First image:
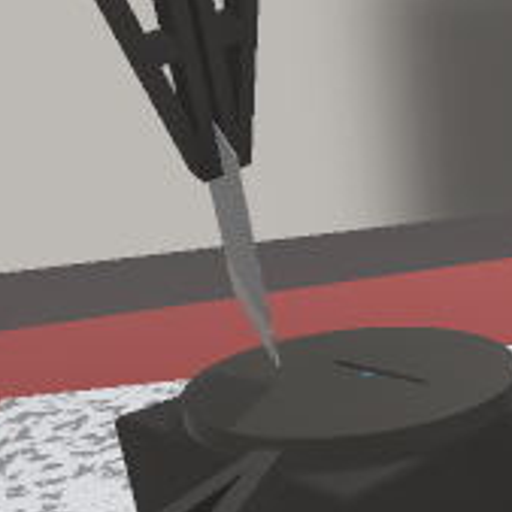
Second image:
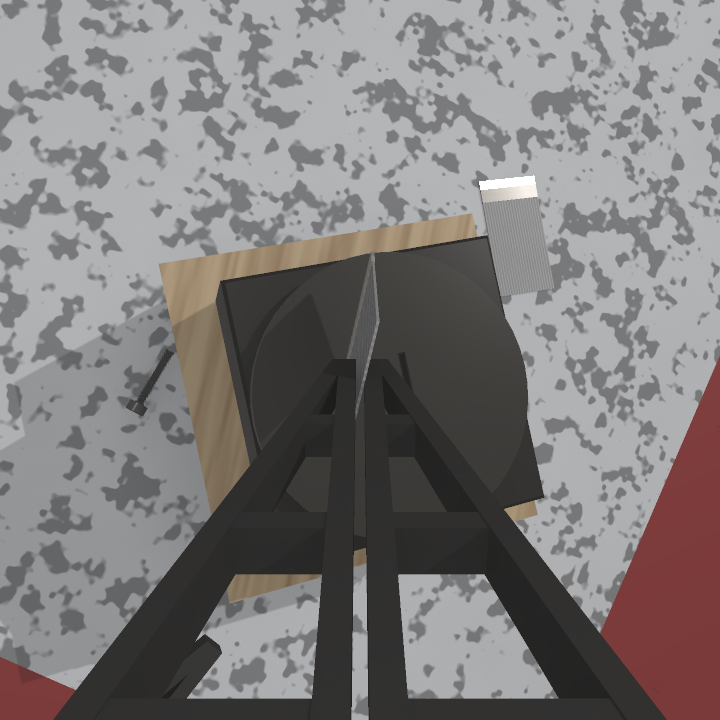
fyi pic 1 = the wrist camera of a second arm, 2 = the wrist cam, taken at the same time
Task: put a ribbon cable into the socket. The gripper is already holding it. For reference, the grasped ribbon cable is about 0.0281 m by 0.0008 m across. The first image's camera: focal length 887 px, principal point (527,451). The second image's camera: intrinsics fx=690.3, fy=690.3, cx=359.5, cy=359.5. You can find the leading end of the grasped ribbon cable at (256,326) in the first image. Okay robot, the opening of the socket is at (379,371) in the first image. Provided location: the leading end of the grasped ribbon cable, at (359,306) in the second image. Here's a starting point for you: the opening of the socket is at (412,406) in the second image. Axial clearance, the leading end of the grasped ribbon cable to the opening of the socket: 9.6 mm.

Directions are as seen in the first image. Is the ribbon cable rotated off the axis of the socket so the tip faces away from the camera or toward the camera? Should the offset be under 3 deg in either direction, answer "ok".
Away
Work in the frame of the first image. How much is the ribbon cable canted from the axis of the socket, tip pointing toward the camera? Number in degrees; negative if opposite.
-29
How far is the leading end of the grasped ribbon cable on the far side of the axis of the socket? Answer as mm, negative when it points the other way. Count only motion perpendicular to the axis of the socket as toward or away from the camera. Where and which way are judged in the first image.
14.7
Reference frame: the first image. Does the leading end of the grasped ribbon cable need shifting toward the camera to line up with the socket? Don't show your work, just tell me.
Yes
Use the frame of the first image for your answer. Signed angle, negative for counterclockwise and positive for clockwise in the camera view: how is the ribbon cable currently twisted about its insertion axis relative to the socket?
22°
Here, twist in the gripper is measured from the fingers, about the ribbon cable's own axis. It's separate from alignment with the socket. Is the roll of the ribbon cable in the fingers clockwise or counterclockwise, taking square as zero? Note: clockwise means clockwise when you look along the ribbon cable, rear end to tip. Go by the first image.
Clockwise
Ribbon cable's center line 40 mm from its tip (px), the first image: (223,178)
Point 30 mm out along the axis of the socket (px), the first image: (363,238)
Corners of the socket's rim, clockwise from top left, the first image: (333,362), (338,360), (428,381), (423,383)
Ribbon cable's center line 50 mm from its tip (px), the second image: (359,388)
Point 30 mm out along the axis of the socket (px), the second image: (455,407)
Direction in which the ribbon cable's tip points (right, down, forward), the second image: [0.00, -0.36, 0.93]
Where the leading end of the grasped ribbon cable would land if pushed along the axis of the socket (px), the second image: (351,312)
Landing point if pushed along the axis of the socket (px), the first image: (262,366)
